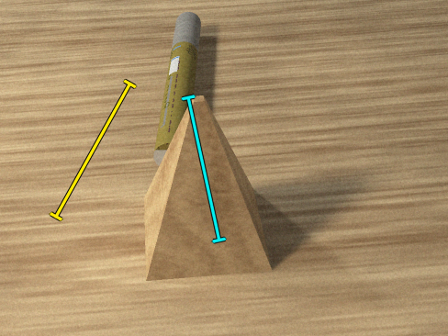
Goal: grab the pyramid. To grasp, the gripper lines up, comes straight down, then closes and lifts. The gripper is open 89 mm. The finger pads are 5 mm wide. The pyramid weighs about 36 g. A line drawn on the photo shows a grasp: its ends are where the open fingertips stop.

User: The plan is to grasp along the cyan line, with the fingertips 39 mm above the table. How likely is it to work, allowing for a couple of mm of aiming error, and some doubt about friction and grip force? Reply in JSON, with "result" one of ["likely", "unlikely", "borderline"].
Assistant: {"result": "likely"}
